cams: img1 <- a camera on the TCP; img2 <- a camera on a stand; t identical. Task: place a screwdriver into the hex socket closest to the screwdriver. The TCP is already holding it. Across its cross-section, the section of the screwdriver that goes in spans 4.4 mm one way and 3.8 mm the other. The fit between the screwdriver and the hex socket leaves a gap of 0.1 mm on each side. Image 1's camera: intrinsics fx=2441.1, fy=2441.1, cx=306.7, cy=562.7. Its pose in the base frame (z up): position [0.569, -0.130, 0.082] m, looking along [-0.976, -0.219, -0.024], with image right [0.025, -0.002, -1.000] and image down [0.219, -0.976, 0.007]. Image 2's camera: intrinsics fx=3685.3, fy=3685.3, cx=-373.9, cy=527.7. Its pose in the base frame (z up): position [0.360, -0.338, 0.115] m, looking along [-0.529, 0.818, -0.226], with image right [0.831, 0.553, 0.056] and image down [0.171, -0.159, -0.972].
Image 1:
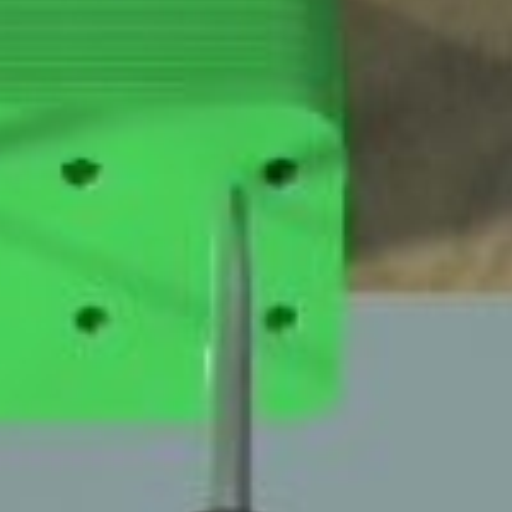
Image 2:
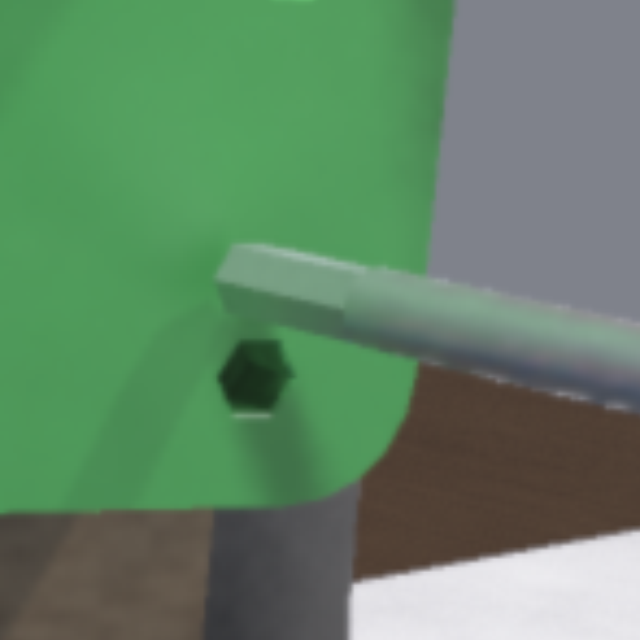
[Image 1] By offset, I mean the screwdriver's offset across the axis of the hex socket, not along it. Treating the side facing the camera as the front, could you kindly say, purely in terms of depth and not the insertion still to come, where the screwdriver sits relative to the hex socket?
Behind it
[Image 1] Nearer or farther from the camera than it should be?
farther
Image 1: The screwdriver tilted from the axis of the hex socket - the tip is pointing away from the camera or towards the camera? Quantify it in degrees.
away, 16°
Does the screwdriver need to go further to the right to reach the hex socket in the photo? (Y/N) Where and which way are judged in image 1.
Y
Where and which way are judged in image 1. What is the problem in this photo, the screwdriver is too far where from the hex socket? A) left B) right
A
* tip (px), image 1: (230,198)
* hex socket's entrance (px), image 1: (281,172)
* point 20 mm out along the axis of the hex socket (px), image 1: (284,290)
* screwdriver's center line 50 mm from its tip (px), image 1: (228,411)
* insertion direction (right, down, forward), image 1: [-0.02, -0.76, 0.64]
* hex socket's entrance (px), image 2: (256,378)
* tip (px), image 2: (239,277)
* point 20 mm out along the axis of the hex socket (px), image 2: (444,454)
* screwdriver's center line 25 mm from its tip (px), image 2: (593,357)
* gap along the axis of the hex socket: 1.6 mm
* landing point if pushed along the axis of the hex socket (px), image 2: (226,272)
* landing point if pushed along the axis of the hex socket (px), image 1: (230,189)
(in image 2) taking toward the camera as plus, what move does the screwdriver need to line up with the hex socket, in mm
-4.3 mm
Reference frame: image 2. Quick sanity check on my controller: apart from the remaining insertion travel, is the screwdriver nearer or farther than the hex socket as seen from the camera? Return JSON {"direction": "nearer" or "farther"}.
{"direction": "nearer"}
